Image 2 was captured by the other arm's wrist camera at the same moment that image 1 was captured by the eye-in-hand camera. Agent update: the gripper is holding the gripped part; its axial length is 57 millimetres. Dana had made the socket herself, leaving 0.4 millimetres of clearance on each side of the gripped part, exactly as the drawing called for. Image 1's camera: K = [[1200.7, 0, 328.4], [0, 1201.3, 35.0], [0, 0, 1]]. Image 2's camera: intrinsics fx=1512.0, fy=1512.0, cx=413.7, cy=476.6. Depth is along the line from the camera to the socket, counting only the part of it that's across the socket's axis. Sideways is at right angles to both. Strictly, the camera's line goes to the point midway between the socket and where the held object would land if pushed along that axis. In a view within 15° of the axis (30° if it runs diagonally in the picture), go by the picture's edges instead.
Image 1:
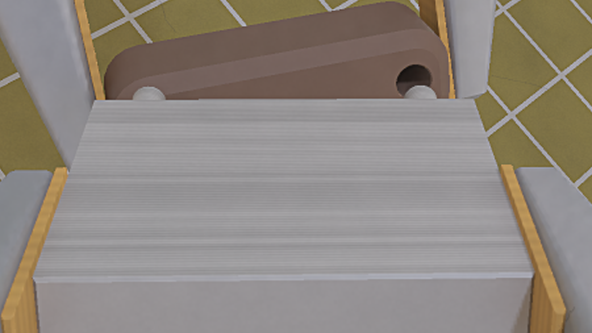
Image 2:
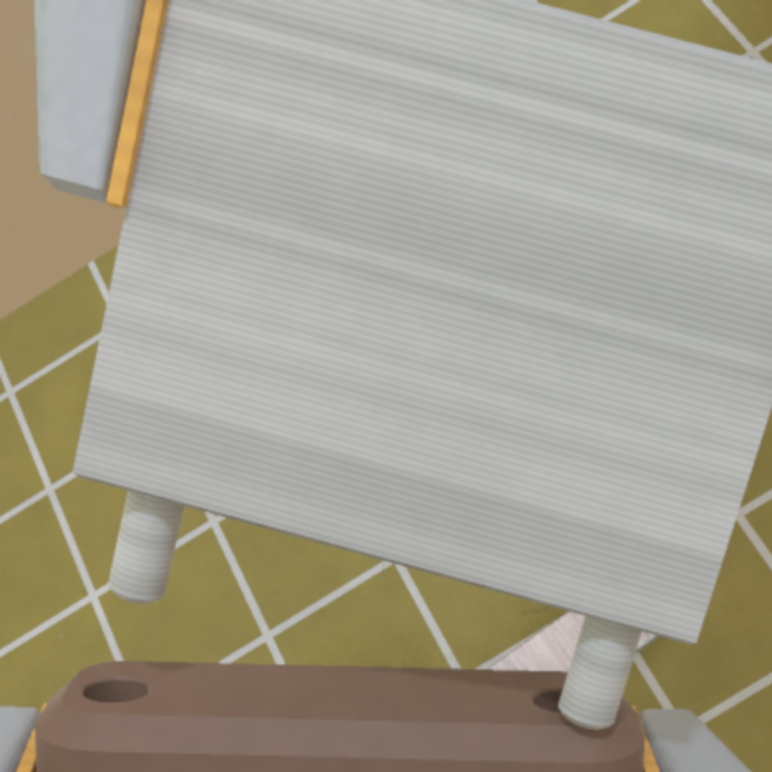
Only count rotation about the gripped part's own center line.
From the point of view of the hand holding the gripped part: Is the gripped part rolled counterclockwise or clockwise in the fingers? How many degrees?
0.0 deg

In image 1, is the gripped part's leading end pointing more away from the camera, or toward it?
away

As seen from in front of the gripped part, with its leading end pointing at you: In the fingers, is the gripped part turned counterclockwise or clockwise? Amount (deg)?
0.0 deg
